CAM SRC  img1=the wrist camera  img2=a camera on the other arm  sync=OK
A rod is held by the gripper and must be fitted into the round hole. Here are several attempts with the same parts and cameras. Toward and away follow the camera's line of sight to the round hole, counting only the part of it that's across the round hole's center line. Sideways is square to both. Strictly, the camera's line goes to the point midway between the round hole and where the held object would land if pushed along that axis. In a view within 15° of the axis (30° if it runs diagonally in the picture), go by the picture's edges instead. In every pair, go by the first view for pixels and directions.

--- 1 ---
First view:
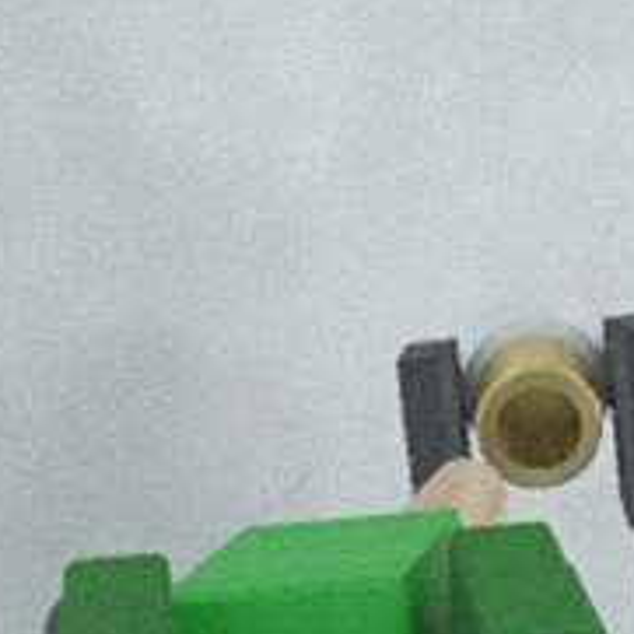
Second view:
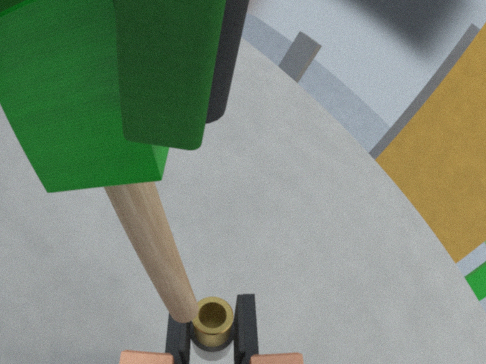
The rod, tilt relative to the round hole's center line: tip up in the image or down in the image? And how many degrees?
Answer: 4.0° down
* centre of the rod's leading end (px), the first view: (467, 498)
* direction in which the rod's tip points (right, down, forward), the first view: [0.24, -0.28, 0.93]

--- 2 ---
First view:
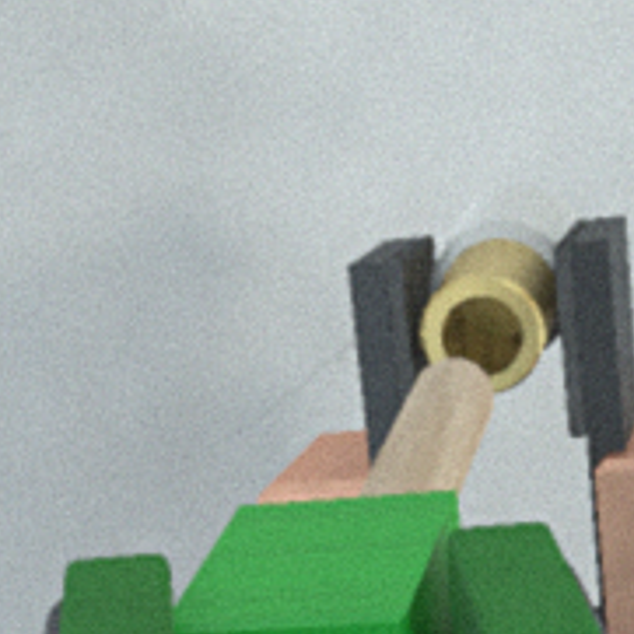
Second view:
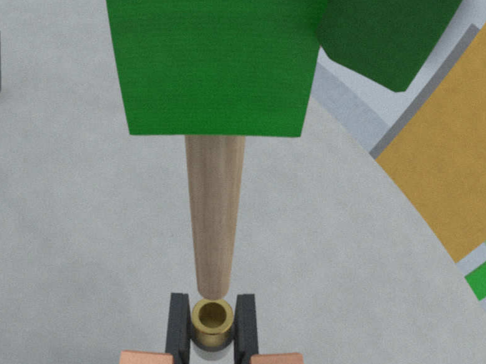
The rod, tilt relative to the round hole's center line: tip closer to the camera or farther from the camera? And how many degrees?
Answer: 0.0°
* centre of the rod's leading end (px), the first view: (454, 398)
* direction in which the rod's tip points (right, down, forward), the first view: [0.22, -0.43, 0.88]

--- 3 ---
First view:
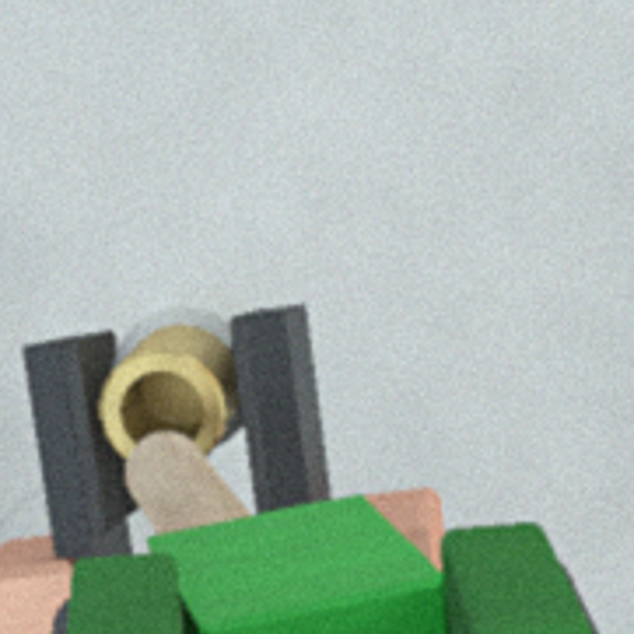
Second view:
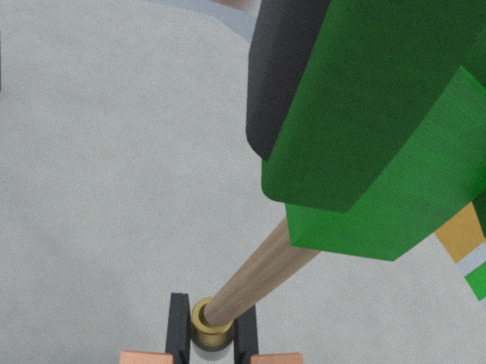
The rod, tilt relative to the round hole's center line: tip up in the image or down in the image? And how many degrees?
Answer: 0.1° up
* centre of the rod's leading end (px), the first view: (165, 471)
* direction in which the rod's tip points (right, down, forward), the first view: [-0.19, -0.32, 0.93]

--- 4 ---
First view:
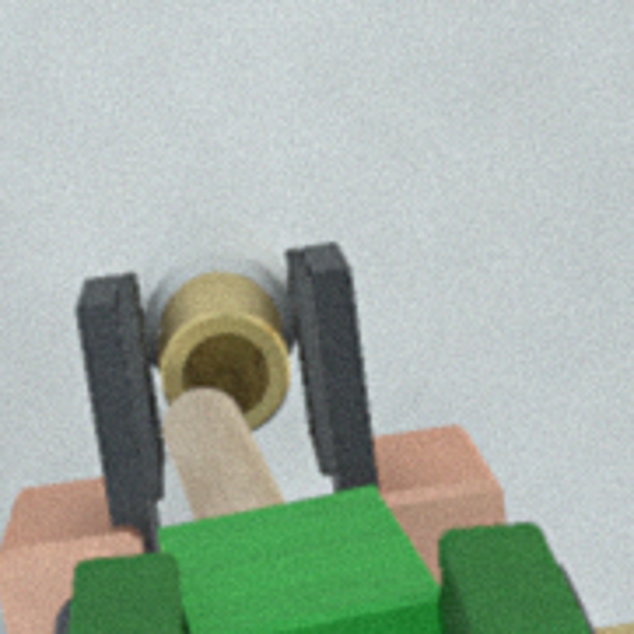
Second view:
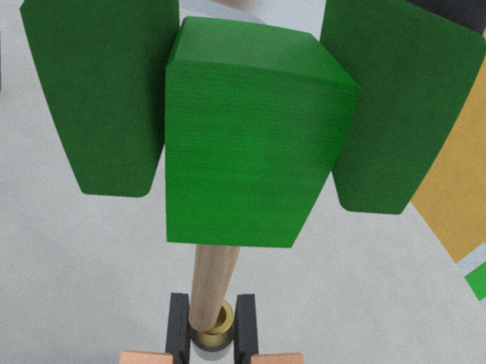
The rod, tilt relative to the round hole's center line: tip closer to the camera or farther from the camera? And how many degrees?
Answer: 1.6° farther
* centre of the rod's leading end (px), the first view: (203, 428)
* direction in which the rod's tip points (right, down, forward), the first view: [-0.14, -0.39, 0.91]
